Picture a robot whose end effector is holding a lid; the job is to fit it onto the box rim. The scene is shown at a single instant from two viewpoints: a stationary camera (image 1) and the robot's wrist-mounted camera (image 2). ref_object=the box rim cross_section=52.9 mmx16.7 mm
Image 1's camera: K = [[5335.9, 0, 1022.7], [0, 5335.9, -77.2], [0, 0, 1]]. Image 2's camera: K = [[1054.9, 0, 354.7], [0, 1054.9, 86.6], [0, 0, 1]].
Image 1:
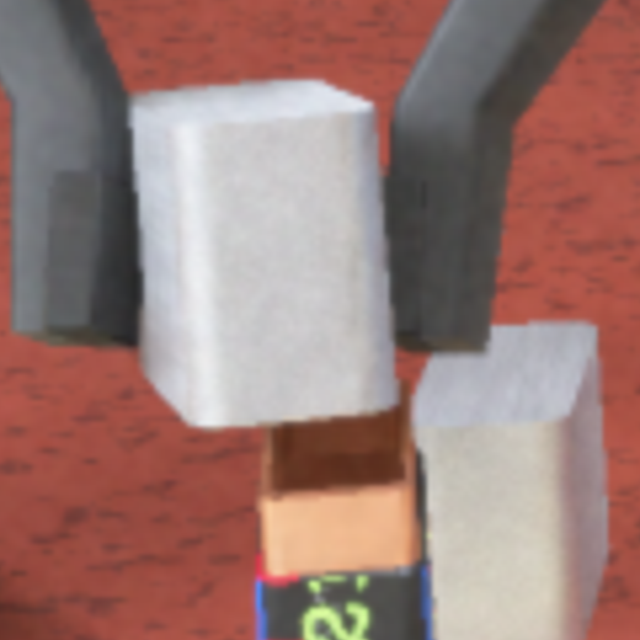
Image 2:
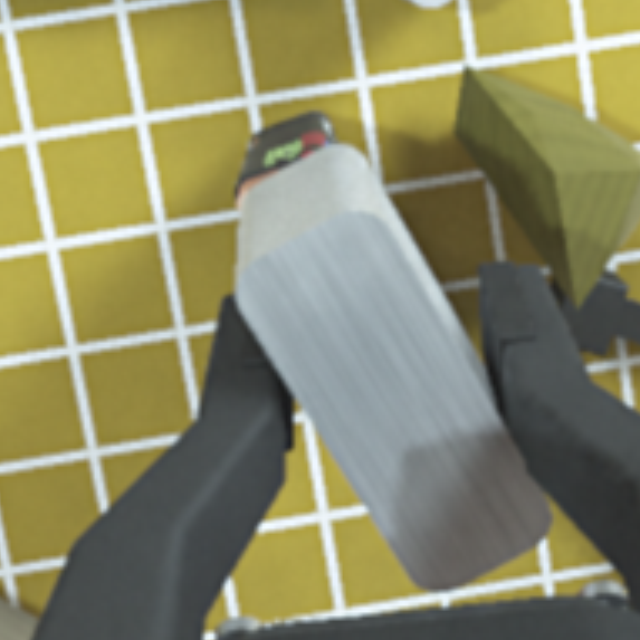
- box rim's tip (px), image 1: [338, 436]
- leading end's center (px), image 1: [266, 389]
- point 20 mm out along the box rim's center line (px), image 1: [326, 263]
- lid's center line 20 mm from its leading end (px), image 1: [252, 213]
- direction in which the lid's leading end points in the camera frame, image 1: [0.07, 1.00, 0.05]
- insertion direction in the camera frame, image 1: [0.04, 0.99, 0.16]
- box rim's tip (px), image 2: [332, 318]
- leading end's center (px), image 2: [374, 311]
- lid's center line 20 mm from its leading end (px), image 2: [389, 367]
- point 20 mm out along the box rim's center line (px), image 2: [335, 361]
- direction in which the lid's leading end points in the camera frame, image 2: [-0.09, -0.21, 0.97]
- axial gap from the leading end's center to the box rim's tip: 6 mm
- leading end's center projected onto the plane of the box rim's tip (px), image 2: [372, 299]
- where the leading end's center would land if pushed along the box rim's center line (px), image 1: [269, 442]
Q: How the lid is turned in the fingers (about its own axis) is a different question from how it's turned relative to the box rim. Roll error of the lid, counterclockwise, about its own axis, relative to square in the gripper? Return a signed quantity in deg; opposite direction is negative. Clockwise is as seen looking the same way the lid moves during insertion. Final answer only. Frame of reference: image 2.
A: 23
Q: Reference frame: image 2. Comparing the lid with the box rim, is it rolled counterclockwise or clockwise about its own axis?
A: counterclockwise
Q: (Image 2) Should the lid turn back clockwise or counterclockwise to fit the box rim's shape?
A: clockwise
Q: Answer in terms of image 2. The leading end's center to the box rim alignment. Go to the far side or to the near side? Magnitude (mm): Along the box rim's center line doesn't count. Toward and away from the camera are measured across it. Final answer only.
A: 2 mm to the far side
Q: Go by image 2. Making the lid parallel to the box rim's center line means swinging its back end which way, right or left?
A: left
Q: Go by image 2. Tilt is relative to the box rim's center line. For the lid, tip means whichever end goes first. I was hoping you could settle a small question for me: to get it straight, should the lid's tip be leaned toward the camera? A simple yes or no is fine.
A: No
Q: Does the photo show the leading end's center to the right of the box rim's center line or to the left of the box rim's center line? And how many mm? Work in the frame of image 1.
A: 8 mm left
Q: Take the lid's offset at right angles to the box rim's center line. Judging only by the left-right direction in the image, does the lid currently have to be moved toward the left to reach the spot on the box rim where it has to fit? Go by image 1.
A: No
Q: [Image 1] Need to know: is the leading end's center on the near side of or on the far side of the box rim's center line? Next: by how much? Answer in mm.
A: 0 mm
